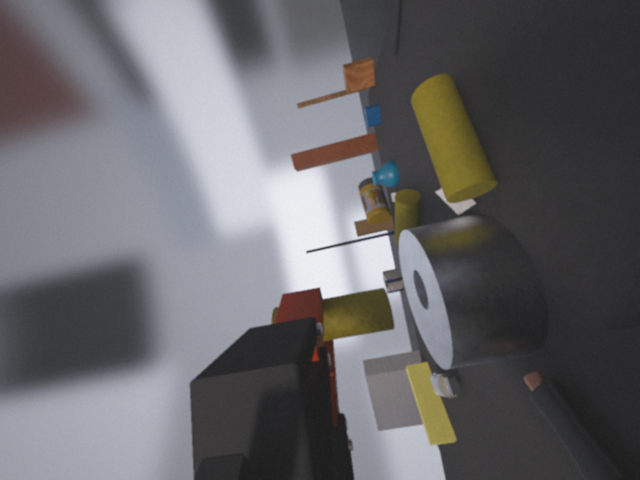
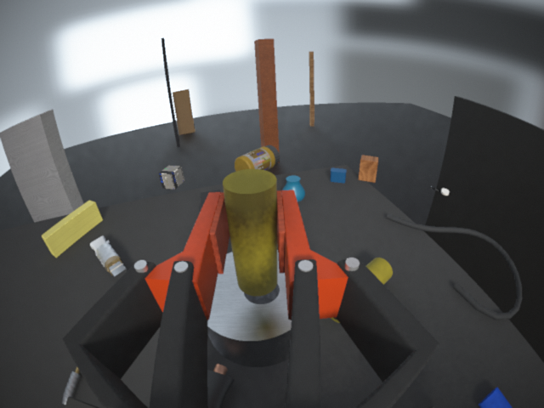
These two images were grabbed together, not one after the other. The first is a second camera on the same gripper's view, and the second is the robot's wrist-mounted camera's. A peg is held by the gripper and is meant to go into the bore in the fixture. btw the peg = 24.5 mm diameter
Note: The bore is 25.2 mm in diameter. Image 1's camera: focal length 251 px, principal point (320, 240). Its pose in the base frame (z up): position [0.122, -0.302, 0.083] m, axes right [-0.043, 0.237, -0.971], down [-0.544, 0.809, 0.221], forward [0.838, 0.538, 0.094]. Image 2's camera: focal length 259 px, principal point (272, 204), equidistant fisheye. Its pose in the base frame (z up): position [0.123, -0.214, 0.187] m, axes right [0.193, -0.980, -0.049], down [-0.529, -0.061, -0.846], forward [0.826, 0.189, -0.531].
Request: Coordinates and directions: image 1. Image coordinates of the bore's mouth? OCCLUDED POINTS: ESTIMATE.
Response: (420, 289)
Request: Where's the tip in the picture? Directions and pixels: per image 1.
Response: (388, 307)
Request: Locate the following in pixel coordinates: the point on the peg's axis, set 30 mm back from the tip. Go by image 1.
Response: (338, 316)
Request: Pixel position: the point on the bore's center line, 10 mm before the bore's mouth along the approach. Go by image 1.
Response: (404, 292)
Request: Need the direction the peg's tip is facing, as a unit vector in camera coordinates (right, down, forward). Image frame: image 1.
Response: [0.98, -0.20, -0.08]
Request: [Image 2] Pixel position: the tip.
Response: (257, 280)
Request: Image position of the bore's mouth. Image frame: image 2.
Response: (261, 290)
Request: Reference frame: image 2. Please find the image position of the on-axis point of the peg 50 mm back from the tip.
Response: (251, 213)
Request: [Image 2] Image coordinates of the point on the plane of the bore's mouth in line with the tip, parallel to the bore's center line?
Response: (260, 302)
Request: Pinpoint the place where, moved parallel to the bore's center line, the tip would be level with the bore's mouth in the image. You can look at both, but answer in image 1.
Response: (427, 300)
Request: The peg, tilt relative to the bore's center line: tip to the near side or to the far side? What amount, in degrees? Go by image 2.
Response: far side, 0.6°
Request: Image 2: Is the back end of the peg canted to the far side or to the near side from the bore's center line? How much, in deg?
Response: near side, 0.6°
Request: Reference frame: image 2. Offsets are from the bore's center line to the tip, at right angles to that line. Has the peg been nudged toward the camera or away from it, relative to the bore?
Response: Toward it
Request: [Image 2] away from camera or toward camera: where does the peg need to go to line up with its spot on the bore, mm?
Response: away from camera, 10.7 mm
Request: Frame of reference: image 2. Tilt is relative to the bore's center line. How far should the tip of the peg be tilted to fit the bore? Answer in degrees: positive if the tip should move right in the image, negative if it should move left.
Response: +1.6°
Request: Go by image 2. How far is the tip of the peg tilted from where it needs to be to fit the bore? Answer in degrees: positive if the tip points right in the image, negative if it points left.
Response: -1.6°
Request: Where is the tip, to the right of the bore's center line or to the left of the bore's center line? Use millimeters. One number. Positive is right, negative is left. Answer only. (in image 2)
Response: -1.7
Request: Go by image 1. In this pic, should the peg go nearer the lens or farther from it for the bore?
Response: Farther
